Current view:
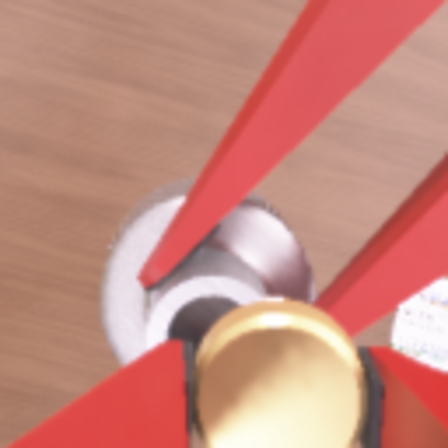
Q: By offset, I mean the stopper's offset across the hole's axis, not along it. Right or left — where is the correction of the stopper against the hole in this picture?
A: Left
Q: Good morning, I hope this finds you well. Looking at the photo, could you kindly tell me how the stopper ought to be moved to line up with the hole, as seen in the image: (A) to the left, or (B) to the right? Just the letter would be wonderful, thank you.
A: A
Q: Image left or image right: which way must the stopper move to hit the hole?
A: Image left
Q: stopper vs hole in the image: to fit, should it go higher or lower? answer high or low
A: low
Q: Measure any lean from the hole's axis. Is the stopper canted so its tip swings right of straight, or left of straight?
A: Right
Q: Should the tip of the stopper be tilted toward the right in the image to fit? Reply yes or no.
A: no
